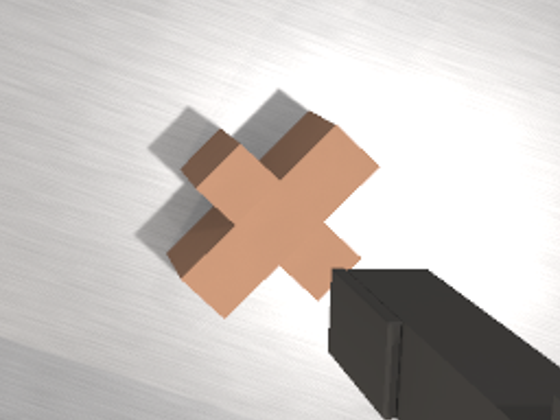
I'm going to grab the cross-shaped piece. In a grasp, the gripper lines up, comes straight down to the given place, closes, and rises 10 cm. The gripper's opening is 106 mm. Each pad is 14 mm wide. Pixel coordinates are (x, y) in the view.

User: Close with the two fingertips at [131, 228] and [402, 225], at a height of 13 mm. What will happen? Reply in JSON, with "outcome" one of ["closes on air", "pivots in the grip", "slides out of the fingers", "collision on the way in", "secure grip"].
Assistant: {"outcome": "secure grip"}
